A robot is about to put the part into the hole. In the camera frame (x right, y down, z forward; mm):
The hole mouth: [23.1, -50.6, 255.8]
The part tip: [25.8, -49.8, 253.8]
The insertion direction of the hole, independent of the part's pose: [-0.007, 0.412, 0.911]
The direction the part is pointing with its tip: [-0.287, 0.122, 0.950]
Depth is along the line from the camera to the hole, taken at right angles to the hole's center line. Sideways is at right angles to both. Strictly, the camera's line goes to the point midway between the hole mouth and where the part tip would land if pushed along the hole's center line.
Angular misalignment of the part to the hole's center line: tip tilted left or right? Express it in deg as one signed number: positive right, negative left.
-18.9

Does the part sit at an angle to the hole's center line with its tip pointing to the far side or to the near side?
Far side

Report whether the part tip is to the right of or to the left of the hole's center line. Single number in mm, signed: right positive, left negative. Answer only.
+2.8

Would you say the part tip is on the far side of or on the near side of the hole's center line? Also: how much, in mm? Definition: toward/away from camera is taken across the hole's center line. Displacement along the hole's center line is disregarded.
Near side, 1.1 mm
